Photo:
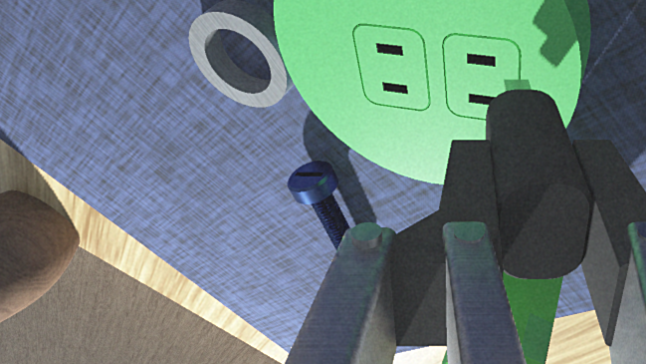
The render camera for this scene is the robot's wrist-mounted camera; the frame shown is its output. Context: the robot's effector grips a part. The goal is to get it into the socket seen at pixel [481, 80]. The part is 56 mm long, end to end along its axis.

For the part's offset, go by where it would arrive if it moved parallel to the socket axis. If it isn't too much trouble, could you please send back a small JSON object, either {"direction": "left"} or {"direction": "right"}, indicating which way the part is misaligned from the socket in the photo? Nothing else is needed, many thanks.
{"direction": "right"}
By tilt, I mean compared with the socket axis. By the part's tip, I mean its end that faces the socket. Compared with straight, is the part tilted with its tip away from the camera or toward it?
It's tilted with its tip away from the camera.
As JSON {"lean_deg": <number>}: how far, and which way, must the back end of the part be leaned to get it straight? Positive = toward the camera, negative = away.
{"lean_deg": -16}
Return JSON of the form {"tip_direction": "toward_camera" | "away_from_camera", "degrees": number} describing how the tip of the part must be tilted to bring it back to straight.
{"tip_direction": "toward_camera", "degrees": 16}
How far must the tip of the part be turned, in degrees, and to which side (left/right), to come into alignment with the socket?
12 degrees, right
